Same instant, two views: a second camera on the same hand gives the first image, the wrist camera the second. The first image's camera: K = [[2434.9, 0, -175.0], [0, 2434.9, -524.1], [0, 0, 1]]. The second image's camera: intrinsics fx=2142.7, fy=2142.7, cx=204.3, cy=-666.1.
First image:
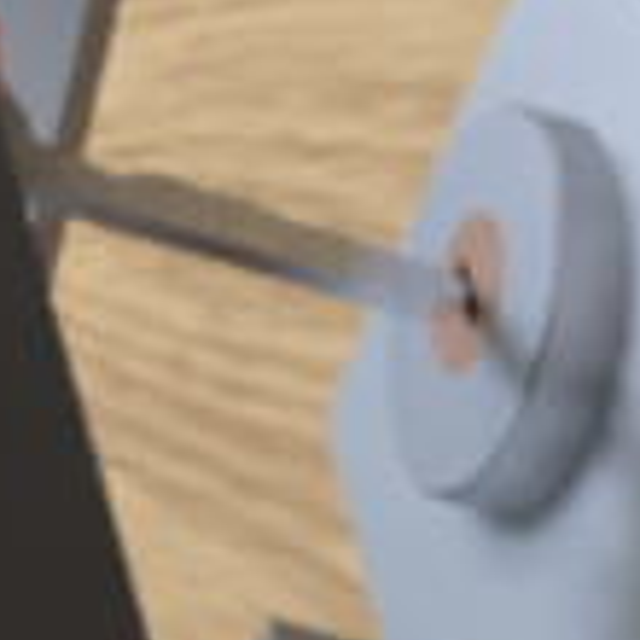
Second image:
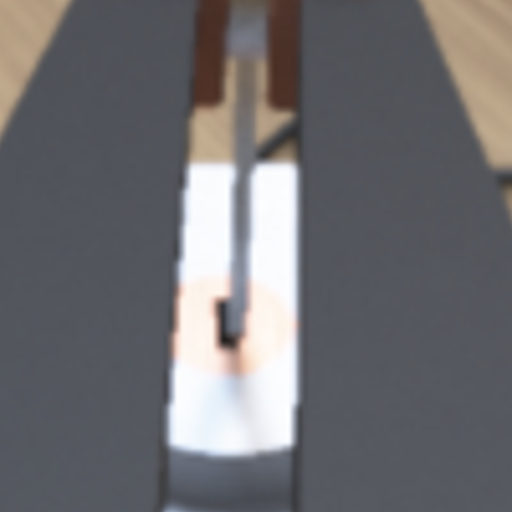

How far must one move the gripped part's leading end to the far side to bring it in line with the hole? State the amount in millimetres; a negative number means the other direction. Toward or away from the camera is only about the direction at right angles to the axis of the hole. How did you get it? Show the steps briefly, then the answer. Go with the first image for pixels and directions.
The first image: leading end at (459, 297), hole at (466, 293)
The second image: leading end at (237, 331), hole at (226, 323)
Let g be the gap along the axis, d the offset away from the first image's camera, and s the offset downward in the first image
s ≈ 0.4 mm
In the first image it looks 0.4 mm out along the axis: 0.92 g + 0.38 d = 0.4
In the second image it looks 1.1 mm across the axis (right is positive): -0.55 d - 0.84 s = 1.1
Solving: g = 1.5 mm, d = -2.6 mm
Answer: 2.6

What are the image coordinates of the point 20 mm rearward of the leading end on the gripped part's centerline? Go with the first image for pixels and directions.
(204, 220)

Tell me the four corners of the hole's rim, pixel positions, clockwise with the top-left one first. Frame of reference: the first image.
(462, 255), (482, 307), (471, 332), (451, 279)

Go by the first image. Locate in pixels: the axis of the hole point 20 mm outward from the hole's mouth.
(215, 217)

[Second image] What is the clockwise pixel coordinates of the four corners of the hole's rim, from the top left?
(212, 296), (237, 296), (240, 351), (215, 351)

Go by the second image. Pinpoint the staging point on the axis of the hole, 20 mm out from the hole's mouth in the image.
(232, 144)

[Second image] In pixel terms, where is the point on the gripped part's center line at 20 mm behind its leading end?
(244, 150)

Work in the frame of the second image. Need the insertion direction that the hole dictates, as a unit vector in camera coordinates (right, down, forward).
[-0.03, 0.94, 0.34]

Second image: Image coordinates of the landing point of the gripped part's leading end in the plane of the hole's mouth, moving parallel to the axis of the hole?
(237, 344)

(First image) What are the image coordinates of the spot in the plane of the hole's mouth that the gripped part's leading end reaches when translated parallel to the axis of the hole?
(479, 303)

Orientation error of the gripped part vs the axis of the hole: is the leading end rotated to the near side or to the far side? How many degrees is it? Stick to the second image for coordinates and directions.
0°
